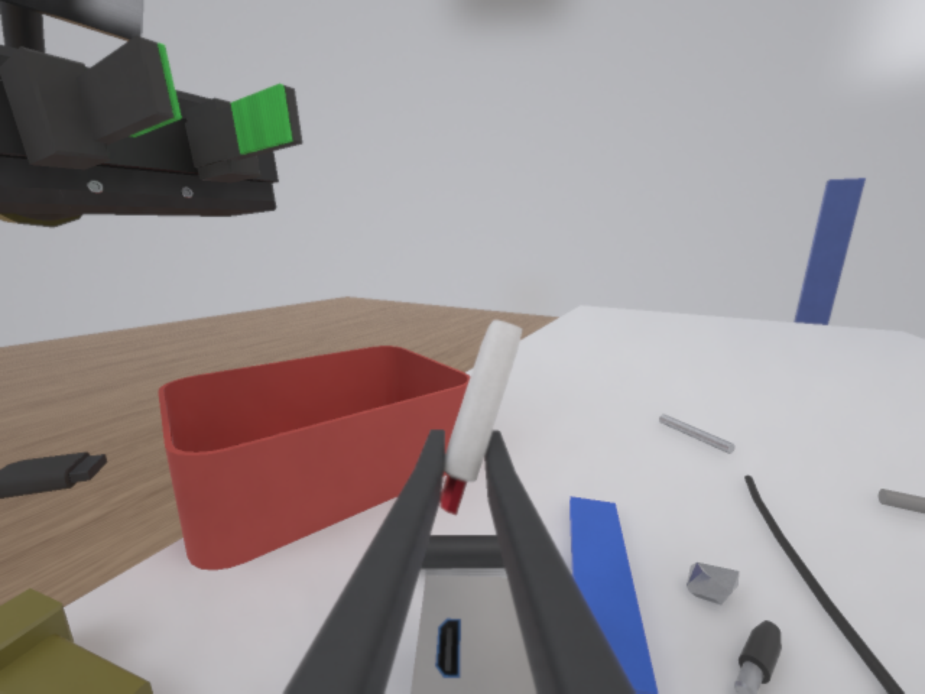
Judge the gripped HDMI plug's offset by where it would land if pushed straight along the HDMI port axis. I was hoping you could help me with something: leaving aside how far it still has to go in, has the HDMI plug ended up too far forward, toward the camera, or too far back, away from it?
back

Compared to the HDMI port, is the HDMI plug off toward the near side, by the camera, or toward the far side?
Toward the far side, 9.2 mm.

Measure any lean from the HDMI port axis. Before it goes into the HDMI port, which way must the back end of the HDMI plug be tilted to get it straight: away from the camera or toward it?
The back end must be tilted 20° toward the camera.

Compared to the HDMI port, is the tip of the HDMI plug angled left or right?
Left.

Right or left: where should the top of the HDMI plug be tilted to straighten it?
left

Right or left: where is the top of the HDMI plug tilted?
right
